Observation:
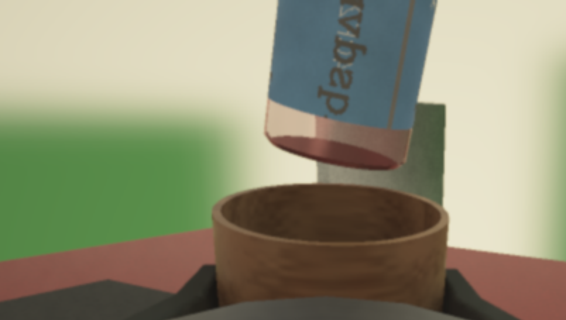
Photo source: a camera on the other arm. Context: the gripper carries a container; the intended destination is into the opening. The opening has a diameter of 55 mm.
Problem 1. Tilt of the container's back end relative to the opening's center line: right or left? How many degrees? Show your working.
Leading end at [335, 152]
30 mm back along its center line: [350, 52]
If it were straight, that would be at [335, 50]
The difference has a component of 15.2 px right
At about 3.35 px/mm, that's 15.2 / 3.35 = 4.5 mm
Its back end leans asin(4.5 / 30) = 9° that way, so its leading end points left
Answer: Right, 9°
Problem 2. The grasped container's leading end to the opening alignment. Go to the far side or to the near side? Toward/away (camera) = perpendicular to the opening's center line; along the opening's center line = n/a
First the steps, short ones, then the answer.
Leading end at [335, 152], opening at [333, 209]
Gap along the axis ≈ 4.9 mm
Pushed straight in, it lands at [335, 167]
Its miss has a component of 41.2 px to the far side
Scale that way ≈ 0.8 px/mm
Offset = 41.2 / 0.8 = 51.5 mm
Answer: Near side
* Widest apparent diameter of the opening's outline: 221 px
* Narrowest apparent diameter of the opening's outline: 58 px
